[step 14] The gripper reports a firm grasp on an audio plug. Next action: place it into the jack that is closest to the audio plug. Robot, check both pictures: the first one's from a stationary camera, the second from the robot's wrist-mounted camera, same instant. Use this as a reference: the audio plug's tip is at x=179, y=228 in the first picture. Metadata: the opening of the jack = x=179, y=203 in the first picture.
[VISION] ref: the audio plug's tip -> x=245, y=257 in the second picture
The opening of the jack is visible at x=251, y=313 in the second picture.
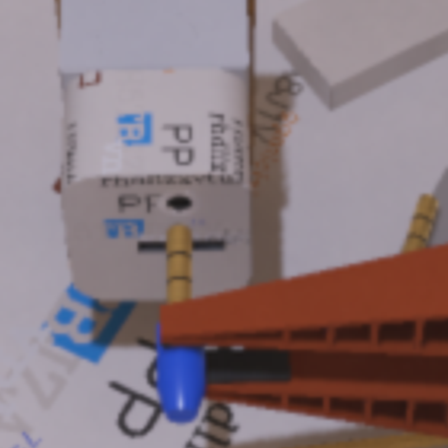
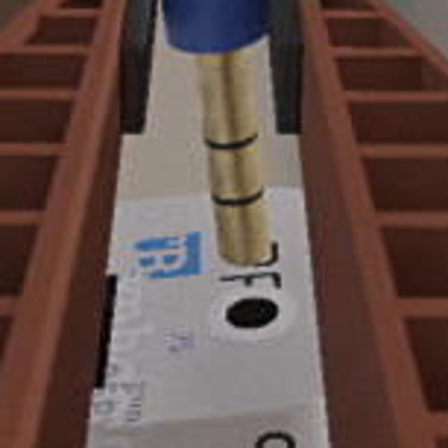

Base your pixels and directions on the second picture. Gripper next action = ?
It's lined up and straight, so slide it straight in.
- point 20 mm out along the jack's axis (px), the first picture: x=180, y=267
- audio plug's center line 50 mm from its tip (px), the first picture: x=181, y=400
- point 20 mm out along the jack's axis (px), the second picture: x=234, y=172
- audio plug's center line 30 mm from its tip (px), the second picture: x=217, y=32
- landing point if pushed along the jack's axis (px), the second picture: x=252, y=312
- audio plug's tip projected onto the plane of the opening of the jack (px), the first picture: x=178, y=203
